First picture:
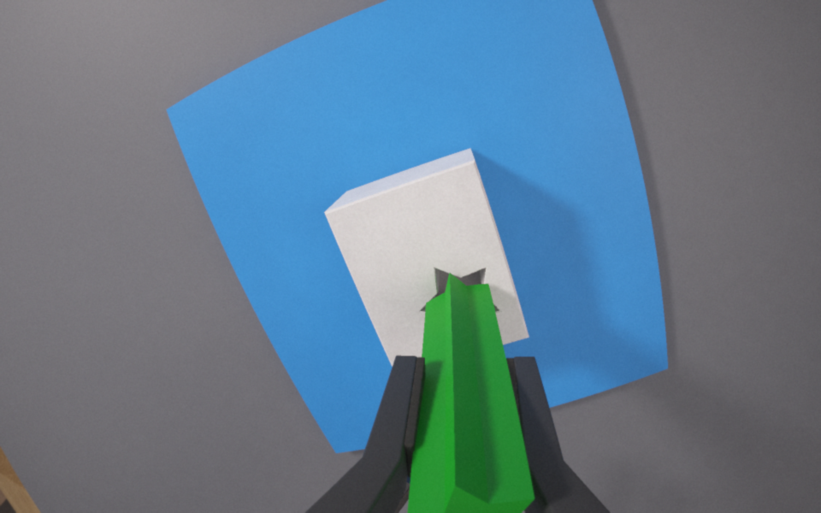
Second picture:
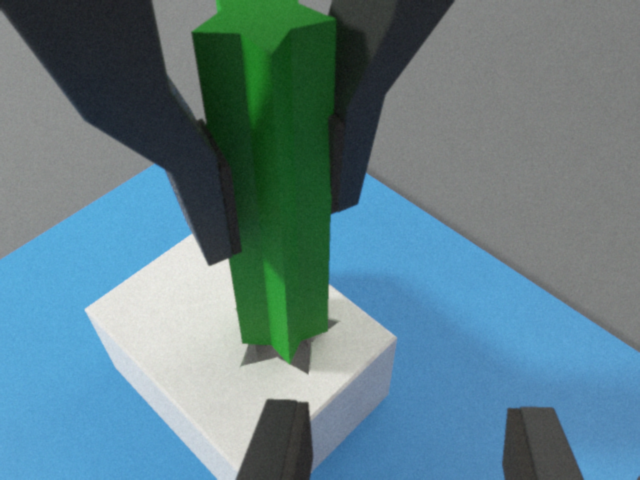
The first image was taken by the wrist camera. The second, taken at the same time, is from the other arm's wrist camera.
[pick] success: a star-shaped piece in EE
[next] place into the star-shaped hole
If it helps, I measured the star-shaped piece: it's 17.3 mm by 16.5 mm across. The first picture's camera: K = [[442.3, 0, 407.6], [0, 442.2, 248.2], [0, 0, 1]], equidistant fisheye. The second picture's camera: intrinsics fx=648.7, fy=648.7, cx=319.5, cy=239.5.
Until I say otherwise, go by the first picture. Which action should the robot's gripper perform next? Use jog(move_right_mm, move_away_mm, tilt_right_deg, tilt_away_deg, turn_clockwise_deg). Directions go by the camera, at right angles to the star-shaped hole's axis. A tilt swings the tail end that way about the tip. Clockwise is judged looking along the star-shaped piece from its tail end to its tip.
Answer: jog(0.0, 0.0, -1, 1, -18)
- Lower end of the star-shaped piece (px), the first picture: (460, 302)
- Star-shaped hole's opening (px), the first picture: (460, 299)
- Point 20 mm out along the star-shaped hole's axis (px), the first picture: (461, 338)
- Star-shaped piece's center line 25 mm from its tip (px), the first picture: (464, 352)
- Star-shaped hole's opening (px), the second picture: (283, 329)
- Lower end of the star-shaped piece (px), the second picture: (283, 326)
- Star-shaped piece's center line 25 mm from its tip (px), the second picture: (278, 247)
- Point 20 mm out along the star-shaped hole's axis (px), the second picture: (277, 271)
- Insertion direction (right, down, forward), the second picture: [0.01, 0.63, 0.77]
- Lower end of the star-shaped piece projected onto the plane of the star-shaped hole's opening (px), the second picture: (283, 329)
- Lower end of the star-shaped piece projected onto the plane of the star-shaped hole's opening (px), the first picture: (460, 299)
